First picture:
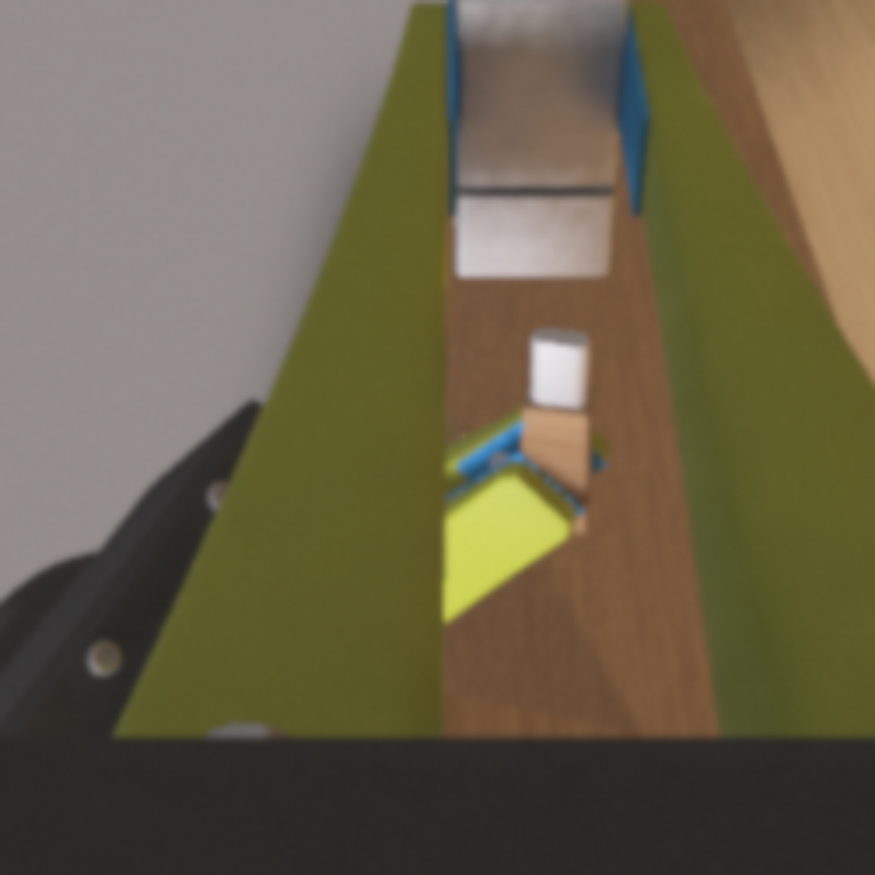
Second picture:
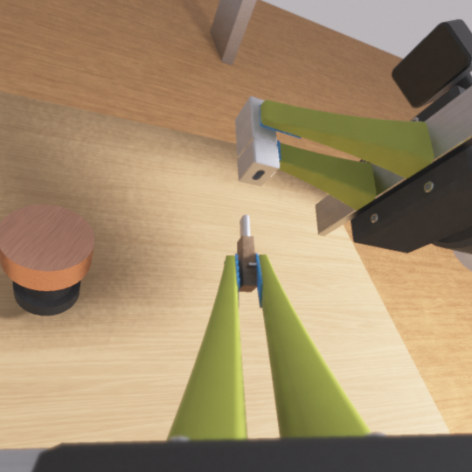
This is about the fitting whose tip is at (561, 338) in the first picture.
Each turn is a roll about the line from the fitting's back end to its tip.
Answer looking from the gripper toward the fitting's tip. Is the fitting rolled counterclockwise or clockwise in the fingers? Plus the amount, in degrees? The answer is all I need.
Clockwise, 14 deg

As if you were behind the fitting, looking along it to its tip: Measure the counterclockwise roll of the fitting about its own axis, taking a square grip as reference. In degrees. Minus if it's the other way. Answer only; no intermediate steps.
-14

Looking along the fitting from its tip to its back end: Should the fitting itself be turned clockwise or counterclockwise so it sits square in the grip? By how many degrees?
Clockwise, 14 deg

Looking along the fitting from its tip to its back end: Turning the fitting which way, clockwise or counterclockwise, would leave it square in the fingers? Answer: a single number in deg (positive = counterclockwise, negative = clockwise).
-14
